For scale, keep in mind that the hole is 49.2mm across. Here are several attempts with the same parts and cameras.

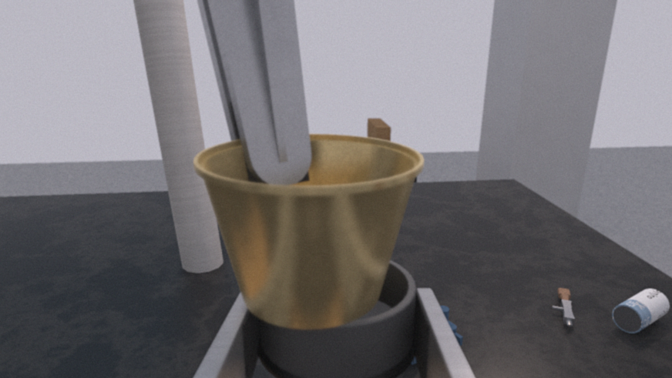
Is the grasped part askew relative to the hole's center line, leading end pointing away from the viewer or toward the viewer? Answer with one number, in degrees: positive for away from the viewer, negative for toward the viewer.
1

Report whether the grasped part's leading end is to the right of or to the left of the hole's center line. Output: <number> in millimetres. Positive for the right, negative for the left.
-8
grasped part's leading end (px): x=312, y=289
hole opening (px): x=336, y=281
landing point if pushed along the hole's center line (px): x=312, y=291

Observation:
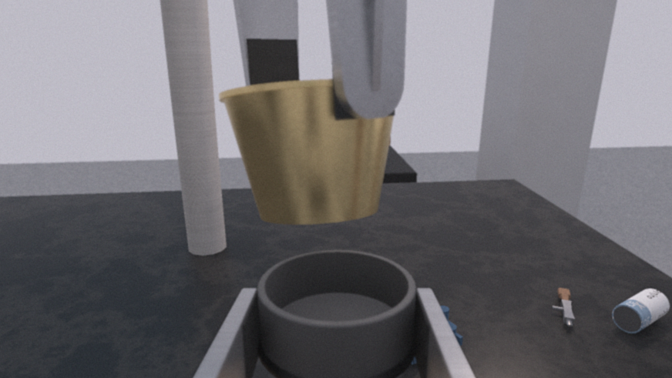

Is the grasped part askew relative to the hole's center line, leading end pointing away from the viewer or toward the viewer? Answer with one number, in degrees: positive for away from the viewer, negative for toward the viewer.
-10

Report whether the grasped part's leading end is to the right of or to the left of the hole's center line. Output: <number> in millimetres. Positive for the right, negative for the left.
-6
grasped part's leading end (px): x=319, y=212
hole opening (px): x=336, y=281
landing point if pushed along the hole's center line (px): x=320, y=253

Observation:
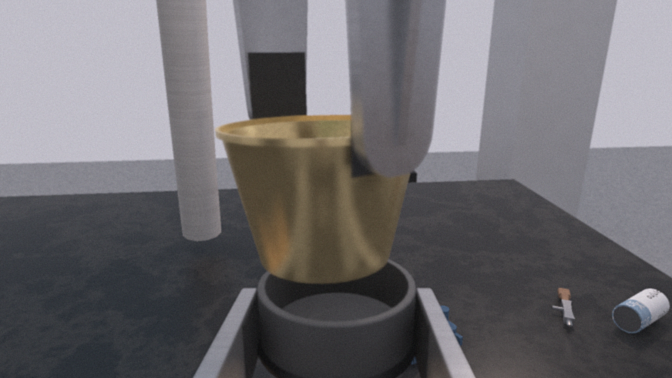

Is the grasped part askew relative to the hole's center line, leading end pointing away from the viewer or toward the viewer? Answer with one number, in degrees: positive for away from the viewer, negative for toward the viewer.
-2

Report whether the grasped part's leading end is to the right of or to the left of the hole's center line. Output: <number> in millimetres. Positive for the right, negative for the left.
-4
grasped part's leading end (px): x=325, y=254
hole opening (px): x=336, y=281
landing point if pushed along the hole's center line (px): x=325, y=274

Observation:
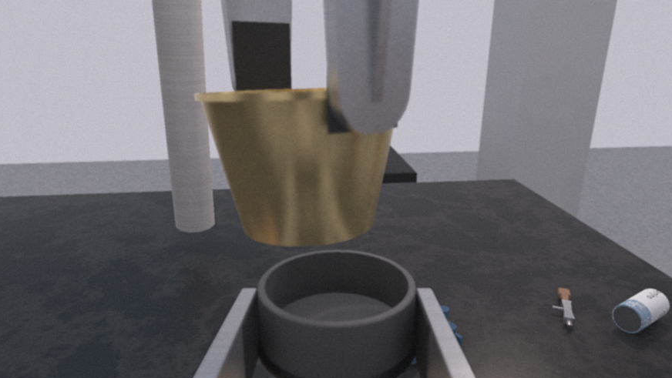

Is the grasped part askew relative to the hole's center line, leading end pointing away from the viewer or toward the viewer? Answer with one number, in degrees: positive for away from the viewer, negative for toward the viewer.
-3

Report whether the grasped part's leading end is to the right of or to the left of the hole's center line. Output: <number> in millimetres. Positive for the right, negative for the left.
-9
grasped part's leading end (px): x=309, y=223
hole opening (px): x=336, y=281
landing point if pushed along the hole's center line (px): x=310, y=271

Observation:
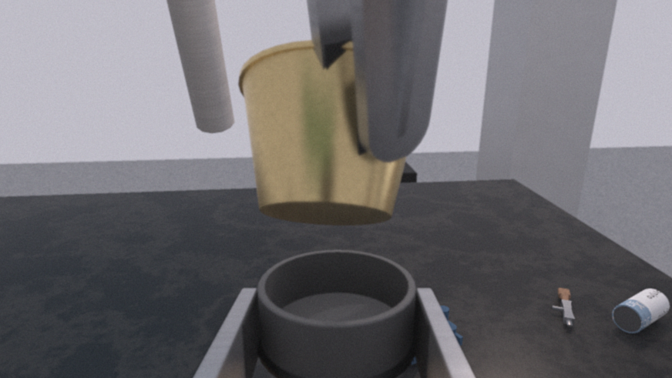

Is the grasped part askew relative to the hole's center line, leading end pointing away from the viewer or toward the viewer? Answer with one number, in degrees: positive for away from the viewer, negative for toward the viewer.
-30

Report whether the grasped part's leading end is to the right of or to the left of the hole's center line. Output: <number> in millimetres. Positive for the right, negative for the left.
-4
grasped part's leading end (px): x=325, y=215
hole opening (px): x=336, y=281
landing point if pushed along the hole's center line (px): x=326, y=275

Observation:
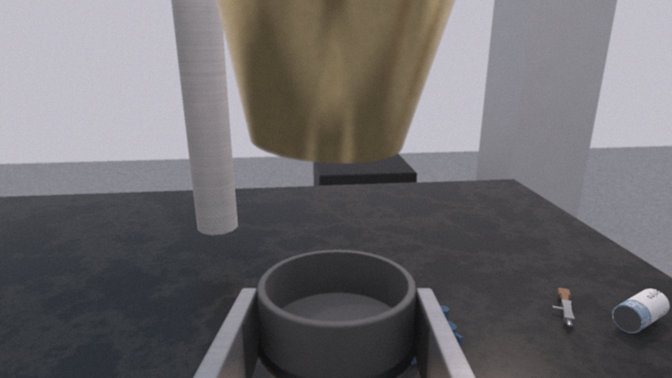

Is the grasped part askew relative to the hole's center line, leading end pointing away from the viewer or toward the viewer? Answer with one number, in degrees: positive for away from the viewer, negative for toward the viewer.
5

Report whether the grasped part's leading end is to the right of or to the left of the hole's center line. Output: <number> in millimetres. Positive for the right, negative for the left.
-3
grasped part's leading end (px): x=326, y=139
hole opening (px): x=336, y=281
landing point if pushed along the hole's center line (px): x=328, y=292

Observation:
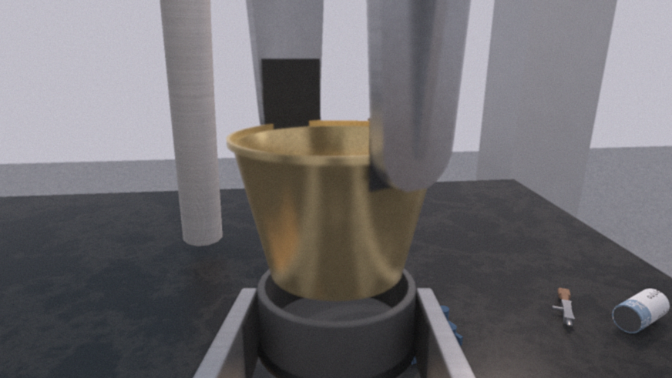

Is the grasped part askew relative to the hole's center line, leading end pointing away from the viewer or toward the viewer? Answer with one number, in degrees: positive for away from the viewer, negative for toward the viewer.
0

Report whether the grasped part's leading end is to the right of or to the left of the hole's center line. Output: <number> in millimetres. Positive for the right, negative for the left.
0
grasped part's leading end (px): x=336, y=267
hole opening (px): x=336, y=281
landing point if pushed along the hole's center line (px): x=336, y=281
